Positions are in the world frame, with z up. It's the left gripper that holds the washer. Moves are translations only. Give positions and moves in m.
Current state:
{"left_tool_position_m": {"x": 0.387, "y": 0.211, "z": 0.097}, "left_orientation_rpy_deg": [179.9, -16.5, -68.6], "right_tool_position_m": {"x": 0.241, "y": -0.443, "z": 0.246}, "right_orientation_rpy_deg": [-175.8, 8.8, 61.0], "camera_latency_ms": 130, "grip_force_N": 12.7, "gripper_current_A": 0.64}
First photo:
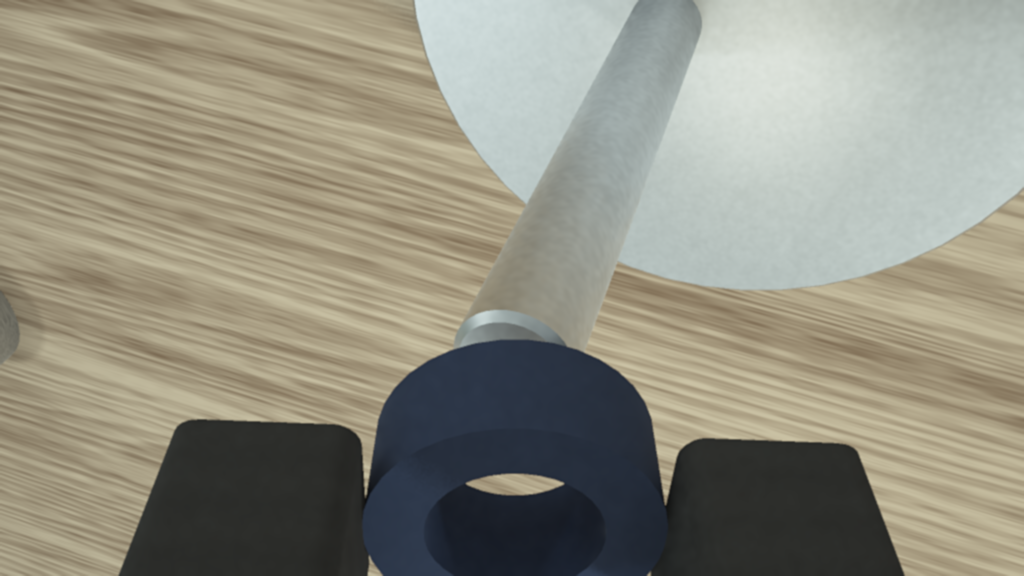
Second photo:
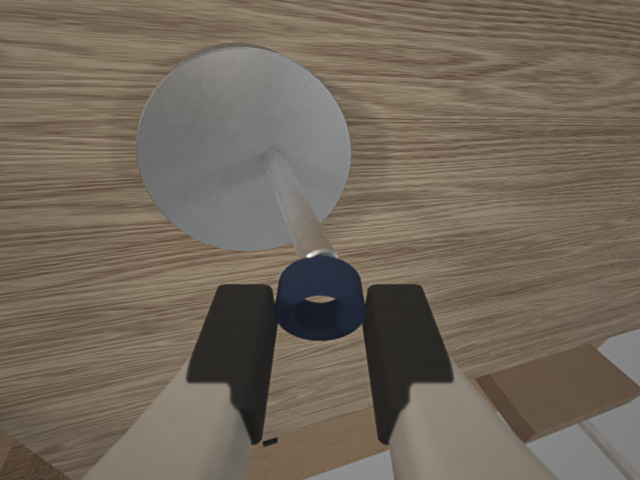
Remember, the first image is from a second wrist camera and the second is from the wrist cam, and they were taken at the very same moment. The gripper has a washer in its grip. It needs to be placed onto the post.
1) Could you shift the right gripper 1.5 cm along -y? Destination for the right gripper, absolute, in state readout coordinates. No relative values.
{"x": 0.241, "y": -0.458, "z": 0.246}
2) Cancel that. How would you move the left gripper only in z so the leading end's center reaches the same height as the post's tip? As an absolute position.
{"x": 0.387, "y": 0.211, "z": 0.091}
